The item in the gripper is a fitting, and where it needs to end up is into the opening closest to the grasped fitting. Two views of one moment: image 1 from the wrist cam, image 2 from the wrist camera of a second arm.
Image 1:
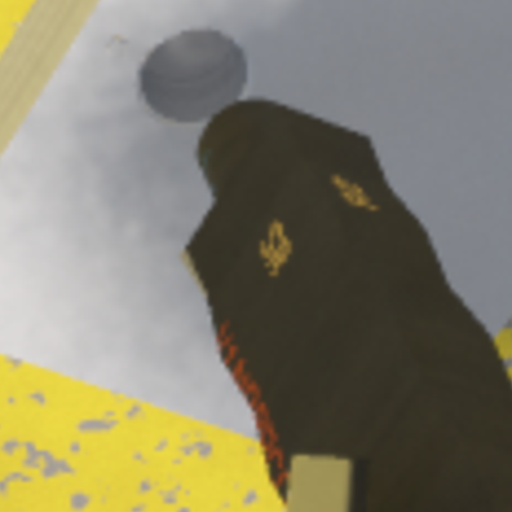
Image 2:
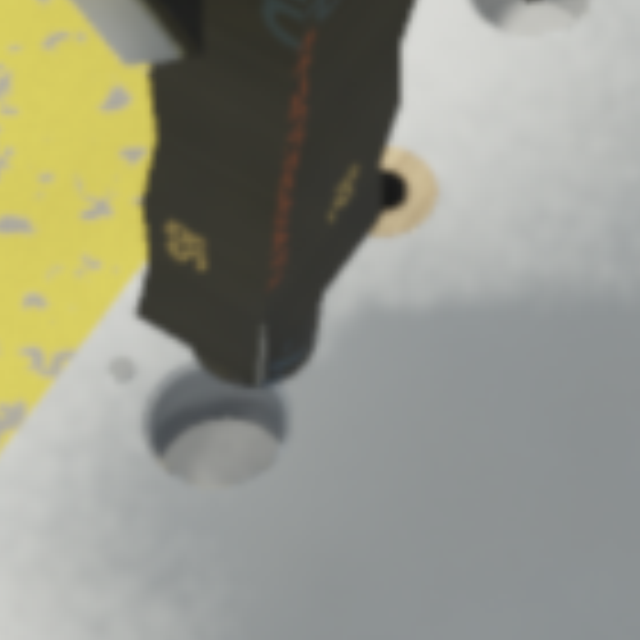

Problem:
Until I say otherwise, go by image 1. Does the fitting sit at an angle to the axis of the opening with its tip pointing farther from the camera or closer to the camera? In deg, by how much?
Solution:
Closer, 1 degree
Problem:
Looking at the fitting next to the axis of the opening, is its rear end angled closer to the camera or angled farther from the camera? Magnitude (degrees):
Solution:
Farther, 1 degree
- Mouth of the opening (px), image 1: [195, 80]
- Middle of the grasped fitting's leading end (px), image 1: [247, 141]
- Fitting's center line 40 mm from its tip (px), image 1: [408, 461]
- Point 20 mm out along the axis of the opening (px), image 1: [227, 207]
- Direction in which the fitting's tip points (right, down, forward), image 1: [-0.32, -0.39, 0.86]
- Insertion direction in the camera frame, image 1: [-0.21, -0.40, 0.89]
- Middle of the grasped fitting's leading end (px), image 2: [250, 334]
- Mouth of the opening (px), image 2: [217, 420]
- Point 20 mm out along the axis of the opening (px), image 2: [198, 269]
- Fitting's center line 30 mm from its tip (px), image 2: [283, 71]
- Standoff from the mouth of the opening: 11.2 mm
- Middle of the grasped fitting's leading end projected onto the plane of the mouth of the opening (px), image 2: [259, 415]
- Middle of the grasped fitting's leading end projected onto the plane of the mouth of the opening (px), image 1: [227, 74]
